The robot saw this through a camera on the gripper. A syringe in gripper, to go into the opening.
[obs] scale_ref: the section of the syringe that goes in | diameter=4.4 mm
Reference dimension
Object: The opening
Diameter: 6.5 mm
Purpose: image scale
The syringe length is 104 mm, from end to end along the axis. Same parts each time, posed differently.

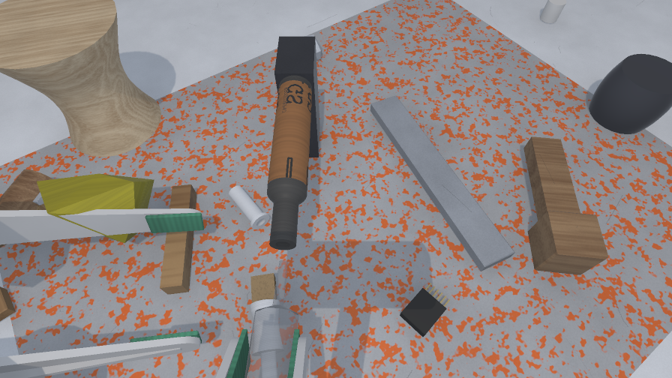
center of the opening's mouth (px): (282,244)
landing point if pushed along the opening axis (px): (284,250)
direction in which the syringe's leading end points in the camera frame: [0.04, -0.84, 0.54]
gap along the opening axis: 5.1 mm

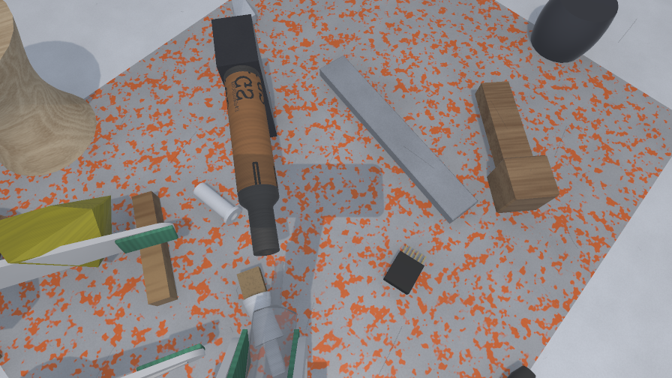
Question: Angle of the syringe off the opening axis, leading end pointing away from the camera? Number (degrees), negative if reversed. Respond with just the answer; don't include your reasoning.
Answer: 10
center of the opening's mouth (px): (266,252)
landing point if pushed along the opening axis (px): (278,251)
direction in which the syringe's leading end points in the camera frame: [0.00, -0.84, 0.55]
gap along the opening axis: 4.9 mm

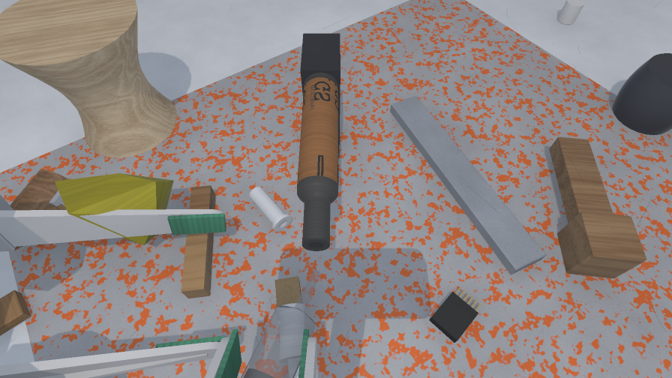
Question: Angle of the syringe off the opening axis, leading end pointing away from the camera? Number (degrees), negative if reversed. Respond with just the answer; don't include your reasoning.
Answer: 7
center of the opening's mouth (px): (315,245)
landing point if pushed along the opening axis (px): (317,262)
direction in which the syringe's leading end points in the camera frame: [0.36, -0.70, 0.62]
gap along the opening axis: 4.5 mm

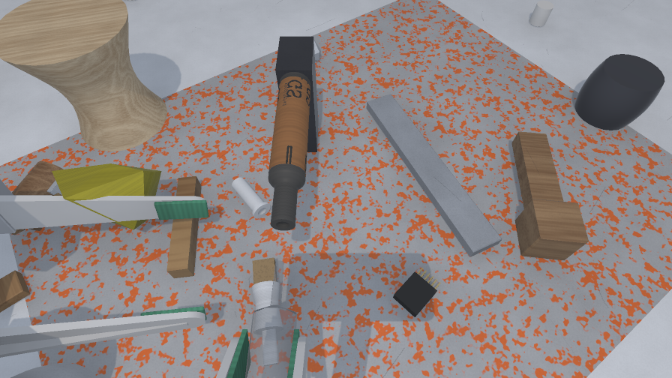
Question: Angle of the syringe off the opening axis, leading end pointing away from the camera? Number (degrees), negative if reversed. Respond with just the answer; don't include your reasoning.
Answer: 0
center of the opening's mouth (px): (282,225)
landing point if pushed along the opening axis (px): (282,225)
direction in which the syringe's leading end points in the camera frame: [0.00, -0.84, 0.55]
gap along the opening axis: 17.9 mm

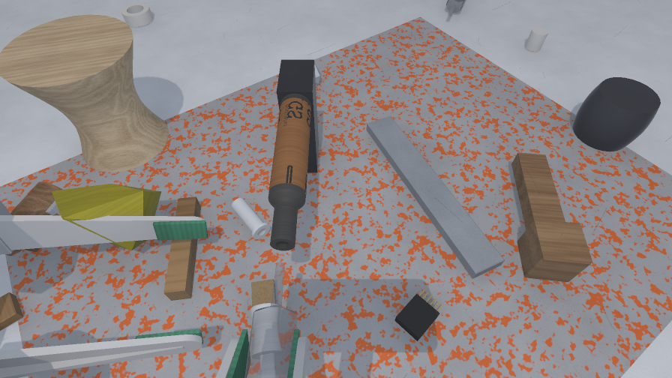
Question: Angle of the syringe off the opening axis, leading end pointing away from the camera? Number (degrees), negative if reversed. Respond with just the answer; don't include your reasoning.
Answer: 0
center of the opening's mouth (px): (282,244)
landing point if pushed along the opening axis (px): (282,244)
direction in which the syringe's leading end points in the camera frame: [0.00, -0.80, 0.60]
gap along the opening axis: 9.6 mm

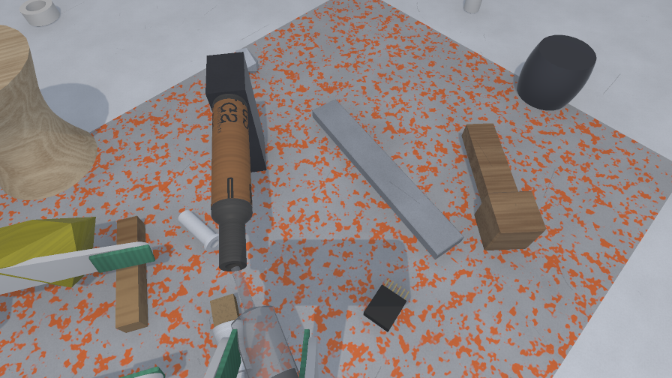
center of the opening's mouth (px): (233,266)
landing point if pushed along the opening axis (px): (235,267)
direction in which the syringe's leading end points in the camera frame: [-0.44, -0.77, 0.46]
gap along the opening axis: 0.7 mm

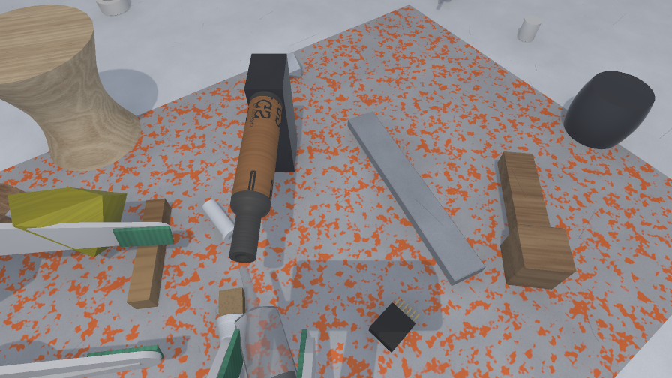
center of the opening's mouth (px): (242,257)
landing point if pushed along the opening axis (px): (244,260)
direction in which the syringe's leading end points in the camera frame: [-0.37, -0.78, 0.50]
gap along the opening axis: 2.8 mm

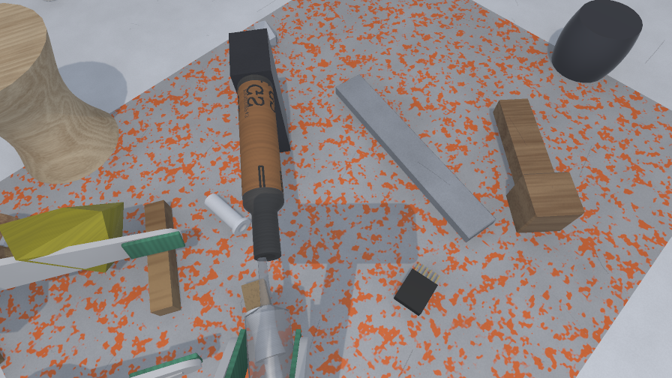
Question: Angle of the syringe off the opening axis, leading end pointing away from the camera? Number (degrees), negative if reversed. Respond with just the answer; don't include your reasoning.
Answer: -6
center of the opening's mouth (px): (267,256)
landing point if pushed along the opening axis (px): (261,257)
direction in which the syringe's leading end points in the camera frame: [-0.17, -0.91, 0.37]
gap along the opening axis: 0.3 mm
